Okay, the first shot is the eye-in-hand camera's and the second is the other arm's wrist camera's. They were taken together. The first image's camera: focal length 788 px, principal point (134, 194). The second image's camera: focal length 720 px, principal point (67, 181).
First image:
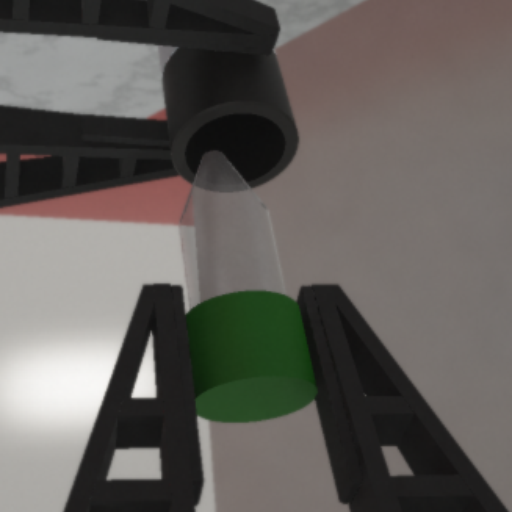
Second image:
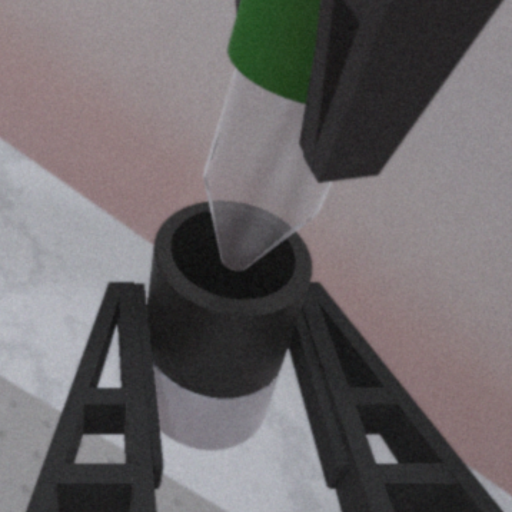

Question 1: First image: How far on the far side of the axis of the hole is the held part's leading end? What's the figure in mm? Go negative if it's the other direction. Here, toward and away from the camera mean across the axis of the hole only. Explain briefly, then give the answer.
The first image: tip at (213, 157), hole at (235, 150)
The second image: tip at (234, 261), hole at (232, 251)
Let g be the gap along the axis, d the offset away from the first image's camera, and s the offset to the right in the first image
s ≈ -4.0 mm
In the first image it looks 0.3 mm out along the axis: 0.72 g + 0.7 d + 0.01 s = 0.3
In the second image it looks 0.5 mm across the axis (right is positive): 0.78 d - 0.63 s = 0.5
Solving: g = 3.0 mm, d = -2.6 mm
So: -2.6

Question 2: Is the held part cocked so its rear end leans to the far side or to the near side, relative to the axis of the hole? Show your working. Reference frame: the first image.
Tip at (213, 157)
30 mm back along its center line: (239, 315)
If it were straight, that would be at (238, 303)
The difference has a component of 13.6 px to the far side
At about 3.74 px/mm, that's 13.6 / 3.74 = 3.6 mm
Its rear end leans asin(3.6 / 30) = 7° that way, so its tip points to the near side
So: Far side
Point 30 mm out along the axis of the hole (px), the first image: (263, 291)
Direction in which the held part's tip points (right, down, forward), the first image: [-0.08, -0.81, 0.57]
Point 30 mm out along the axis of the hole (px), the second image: (271, 73)
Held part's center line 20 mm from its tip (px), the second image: (278, 142)
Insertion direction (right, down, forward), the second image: [0.00, 0.75, 0.66]
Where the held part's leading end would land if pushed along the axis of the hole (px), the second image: (231, 275)
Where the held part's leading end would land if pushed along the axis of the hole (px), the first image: (210, 145)
